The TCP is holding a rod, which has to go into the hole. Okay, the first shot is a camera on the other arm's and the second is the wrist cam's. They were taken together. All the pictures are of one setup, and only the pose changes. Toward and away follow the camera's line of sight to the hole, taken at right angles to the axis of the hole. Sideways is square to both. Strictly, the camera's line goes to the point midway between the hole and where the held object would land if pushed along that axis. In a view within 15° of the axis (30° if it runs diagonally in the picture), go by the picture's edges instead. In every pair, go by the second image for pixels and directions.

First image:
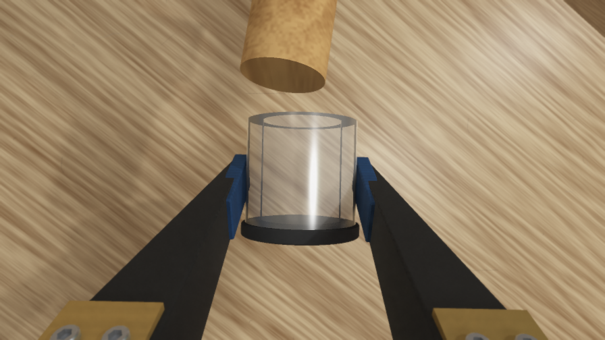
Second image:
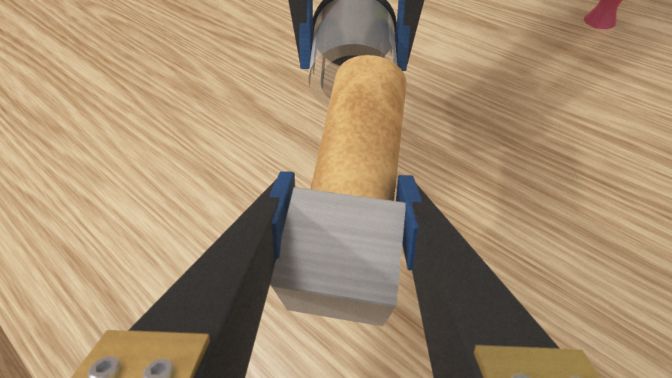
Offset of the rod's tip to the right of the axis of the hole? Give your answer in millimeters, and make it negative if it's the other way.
8.2

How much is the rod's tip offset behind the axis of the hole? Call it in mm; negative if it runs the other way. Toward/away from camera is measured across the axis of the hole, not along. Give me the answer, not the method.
-12.0

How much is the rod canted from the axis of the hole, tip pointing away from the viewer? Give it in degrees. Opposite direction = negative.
-5.8

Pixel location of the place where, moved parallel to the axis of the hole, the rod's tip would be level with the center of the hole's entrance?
(370, 62)

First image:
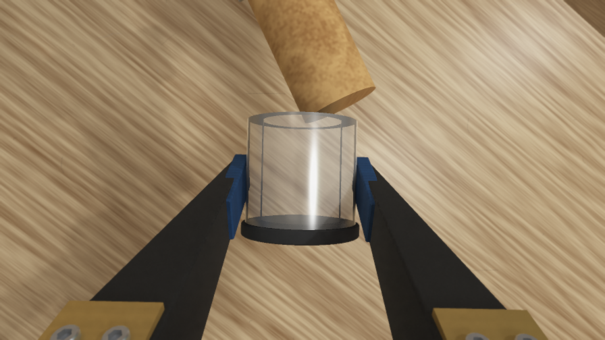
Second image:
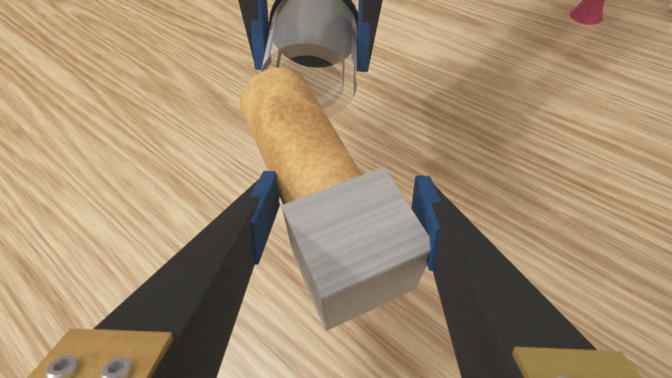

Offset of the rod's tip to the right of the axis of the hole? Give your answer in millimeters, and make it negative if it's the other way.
-14.5

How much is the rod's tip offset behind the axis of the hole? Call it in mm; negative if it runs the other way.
4.3

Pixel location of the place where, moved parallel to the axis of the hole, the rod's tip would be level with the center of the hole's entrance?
(276, 86)

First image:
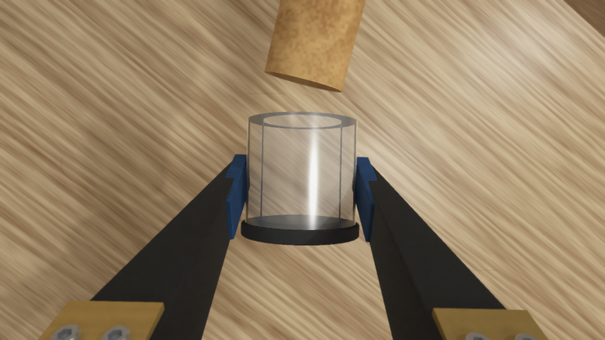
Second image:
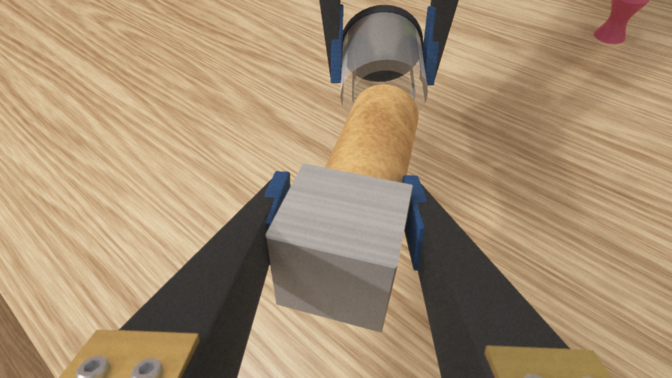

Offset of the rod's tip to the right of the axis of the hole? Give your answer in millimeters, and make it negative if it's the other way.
0.3

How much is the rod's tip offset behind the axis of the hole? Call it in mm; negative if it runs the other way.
-2.2

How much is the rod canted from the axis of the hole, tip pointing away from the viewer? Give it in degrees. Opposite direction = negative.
12.6

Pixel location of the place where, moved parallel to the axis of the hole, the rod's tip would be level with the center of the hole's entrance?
(384, 93)

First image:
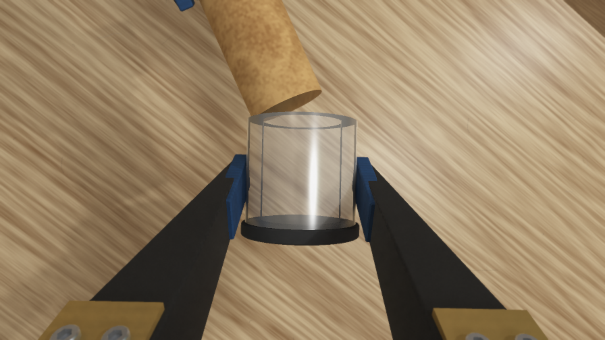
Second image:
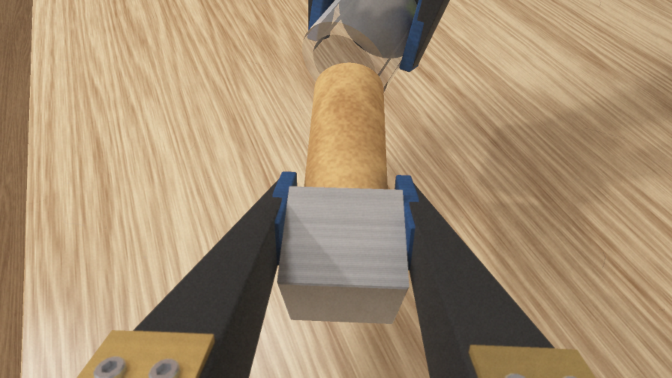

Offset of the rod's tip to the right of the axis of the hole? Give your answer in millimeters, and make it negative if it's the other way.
8.4

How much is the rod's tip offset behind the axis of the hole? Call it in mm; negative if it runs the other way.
2.8

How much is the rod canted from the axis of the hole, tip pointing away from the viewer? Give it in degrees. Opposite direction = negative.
13.5

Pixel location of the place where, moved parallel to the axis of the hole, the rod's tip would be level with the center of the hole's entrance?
(355, 81)

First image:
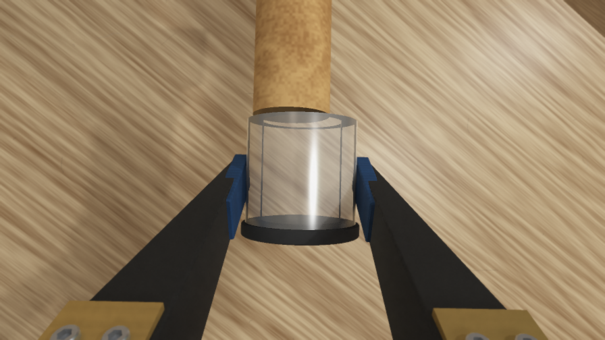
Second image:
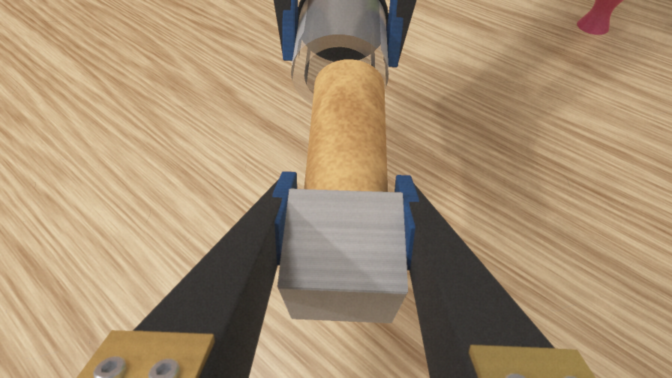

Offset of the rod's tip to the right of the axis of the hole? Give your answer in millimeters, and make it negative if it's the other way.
4.5

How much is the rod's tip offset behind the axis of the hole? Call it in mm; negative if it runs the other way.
3.1

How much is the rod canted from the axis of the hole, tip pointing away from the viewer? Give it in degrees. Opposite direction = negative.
-2.3

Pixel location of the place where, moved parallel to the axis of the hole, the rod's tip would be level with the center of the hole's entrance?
(349, 83)
